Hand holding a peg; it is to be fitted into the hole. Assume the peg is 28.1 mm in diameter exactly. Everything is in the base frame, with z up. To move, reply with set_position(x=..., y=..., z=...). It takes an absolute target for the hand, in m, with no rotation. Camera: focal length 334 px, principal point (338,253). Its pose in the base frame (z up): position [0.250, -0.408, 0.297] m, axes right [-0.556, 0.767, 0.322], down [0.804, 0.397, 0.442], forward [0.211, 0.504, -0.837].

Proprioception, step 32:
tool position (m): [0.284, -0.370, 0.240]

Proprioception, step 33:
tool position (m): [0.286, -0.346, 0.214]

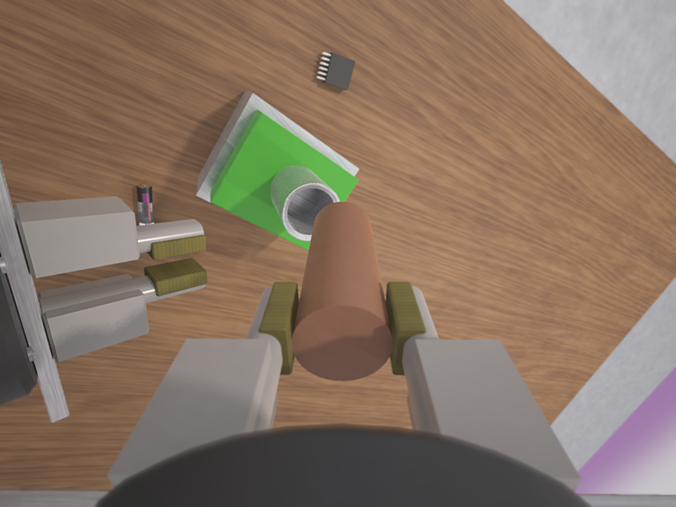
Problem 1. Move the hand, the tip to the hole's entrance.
set_position(x=0.292, y=-0.349, z=0.180)
